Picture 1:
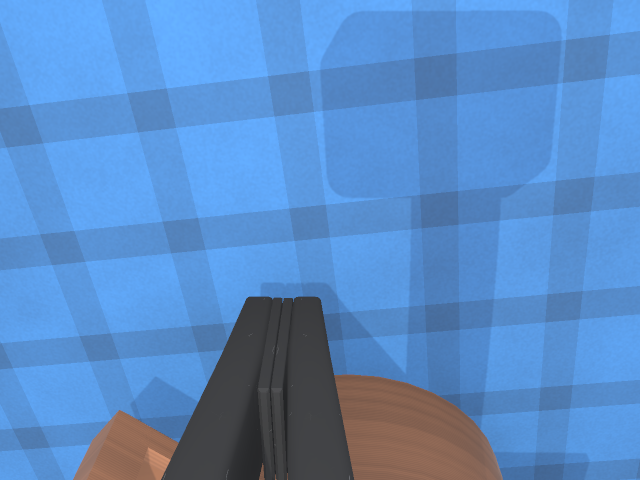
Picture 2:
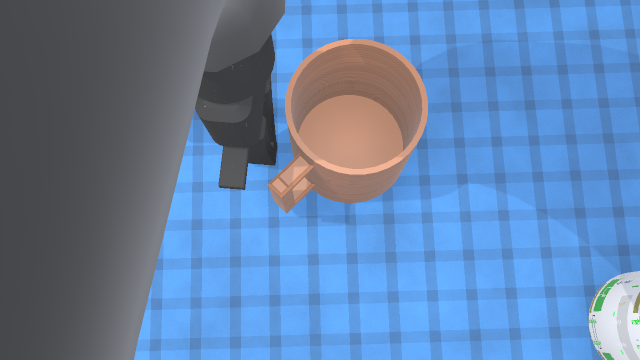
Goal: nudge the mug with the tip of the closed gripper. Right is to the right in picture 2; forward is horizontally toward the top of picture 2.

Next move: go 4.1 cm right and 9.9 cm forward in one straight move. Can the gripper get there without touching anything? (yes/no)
no
